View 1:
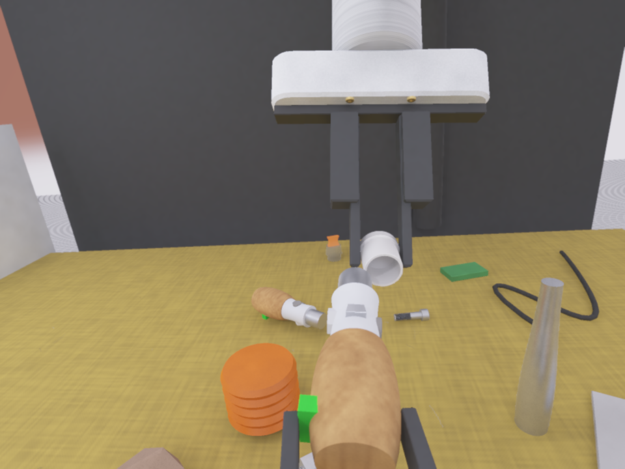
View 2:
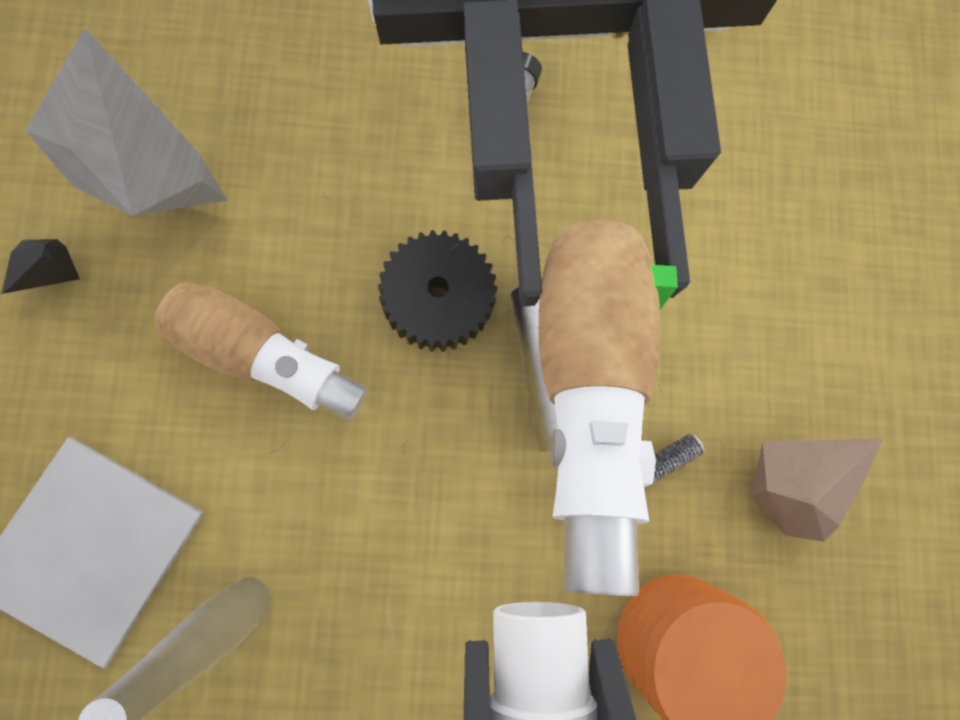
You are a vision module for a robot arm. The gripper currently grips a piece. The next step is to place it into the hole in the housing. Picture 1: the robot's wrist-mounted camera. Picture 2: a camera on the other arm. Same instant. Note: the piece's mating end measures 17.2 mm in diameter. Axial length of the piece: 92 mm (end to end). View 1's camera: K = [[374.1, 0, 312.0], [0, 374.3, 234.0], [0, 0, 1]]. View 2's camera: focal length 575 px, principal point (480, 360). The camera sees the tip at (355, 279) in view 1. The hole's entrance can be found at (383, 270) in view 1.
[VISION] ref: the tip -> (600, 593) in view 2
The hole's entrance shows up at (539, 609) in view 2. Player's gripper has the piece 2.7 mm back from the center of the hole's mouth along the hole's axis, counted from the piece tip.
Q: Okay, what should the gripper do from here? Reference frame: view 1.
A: Swing the piece's back end 5° right and 5° closer to the camera, pivoting on its tip. Move the piece 15.3 mm right and 0.9 mm closer to the camera. Then guide it straight in.

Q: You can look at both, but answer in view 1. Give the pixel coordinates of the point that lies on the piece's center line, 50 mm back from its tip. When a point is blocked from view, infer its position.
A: (354, 356)

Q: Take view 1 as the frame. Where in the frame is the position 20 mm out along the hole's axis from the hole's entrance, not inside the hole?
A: (389, 292)

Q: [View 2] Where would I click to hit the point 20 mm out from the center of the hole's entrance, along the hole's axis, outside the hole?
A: (536, 516)

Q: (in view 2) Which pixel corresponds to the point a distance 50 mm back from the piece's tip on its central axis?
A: (598, 386)

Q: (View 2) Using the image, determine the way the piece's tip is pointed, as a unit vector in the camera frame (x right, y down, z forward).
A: [-0.06, 0.94, -0.34]

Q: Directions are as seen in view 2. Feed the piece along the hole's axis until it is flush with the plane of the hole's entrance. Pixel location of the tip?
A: (601, 605)

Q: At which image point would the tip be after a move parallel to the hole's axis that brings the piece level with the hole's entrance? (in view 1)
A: (354, 276)

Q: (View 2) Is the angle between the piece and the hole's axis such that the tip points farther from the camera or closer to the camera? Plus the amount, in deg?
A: closer, 6°

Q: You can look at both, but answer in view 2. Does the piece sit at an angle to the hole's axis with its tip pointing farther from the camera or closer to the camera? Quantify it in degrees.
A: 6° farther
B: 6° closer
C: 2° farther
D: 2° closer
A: B
